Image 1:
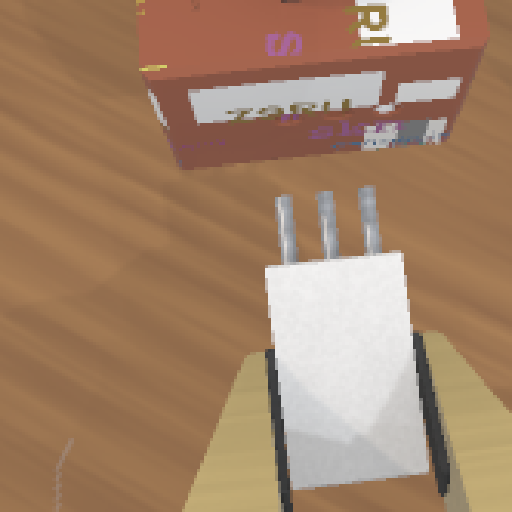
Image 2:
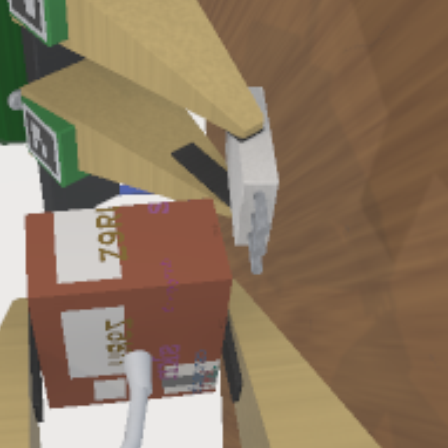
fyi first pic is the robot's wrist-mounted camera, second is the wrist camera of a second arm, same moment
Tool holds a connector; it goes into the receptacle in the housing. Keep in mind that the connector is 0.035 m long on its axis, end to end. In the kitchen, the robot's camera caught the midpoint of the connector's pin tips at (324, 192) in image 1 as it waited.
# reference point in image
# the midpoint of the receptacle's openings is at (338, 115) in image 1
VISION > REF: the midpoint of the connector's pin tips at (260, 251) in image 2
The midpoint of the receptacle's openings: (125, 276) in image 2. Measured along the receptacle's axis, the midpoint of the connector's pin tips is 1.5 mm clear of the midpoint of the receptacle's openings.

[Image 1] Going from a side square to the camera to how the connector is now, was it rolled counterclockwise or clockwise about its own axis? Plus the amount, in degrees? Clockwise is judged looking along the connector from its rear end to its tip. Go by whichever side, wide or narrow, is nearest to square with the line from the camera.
3 deg clockwise
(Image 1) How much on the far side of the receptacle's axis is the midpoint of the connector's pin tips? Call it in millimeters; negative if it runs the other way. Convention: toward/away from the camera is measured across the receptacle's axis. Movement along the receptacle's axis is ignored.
23
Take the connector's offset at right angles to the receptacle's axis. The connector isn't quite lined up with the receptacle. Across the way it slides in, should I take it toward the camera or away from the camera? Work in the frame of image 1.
toward
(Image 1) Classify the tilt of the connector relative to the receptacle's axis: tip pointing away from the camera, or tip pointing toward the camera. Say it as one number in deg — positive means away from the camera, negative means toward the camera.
-7
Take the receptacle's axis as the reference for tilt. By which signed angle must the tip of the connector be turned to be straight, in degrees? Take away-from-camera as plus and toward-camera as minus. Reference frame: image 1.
+7°
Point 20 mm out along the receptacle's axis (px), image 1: (363, 311)
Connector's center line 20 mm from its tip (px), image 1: (344, 357)
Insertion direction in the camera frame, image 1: [-0.13, -0.96, 0.23]
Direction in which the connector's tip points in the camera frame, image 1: [-0.12, -0.99, 0.11]
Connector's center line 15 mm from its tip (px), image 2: (252, 188)
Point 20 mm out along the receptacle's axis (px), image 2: (114, 189)
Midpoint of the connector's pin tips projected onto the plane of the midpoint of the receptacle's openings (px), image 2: (262, 258)
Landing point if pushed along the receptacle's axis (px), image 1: (322, 181)
